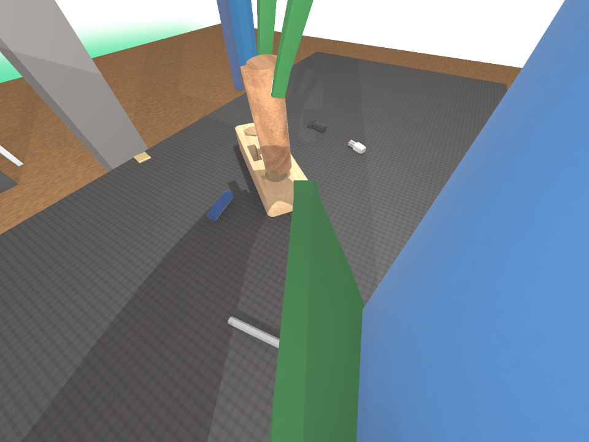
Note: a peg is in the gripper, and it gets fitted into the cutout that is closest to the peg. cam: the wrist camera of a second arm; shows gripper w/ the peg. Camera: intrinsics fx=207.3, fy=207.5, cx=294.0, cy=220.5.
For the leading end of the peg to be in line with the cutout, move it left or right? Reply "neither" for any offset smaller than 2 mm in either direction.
left
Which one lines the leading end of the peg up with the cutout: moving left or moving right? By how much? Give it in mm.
left, 7.2 mm
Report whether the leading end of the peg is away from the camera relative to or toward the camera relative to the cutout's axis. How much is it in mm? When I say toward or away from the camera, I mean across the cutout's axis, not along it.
Can't tell exactly from this view: probably between 4.0 mm toward and 6.0 mm away. A closer look or another angle would help.
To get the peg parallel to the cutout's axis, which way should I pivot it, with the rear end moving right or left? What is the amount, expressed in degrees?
right, 4°
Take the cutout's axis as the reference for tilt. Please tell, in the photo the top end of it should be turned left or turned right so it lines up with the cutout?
right
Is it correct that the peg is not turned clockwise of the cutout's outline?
Yes
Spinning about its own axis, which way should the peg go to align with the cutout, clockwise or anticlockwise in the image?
It should go clockwise.
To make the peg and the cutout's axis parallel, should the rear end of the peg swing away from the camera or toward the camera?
away
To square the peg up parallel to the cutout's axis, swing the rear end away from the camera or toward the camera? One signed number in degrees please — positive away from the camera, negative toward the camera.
+5
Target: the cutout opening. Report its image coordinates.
[276, 174]
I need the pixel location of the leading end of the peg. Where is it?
[280, 166]
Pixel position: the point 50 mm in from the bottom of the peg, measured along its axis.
[275, 137]
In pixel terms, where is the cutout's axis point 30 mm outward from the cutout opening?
[274, 157]
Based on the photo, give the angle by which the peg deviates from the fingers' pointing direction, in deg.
20°
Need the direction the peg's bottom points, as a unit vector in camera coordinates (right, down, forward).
[0.06, 0.53, 0.84]
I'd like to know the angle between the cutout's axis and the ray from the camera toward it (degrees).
50°
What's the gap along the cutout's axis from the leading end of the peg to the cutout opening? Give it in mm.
12.2 mm
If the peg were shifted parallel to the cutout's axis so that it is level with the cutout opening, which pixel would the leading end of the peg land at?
[280, 172]
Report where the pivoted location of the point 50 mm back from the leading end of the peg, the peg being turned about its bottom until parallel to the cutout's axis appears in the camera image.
[278, 134]
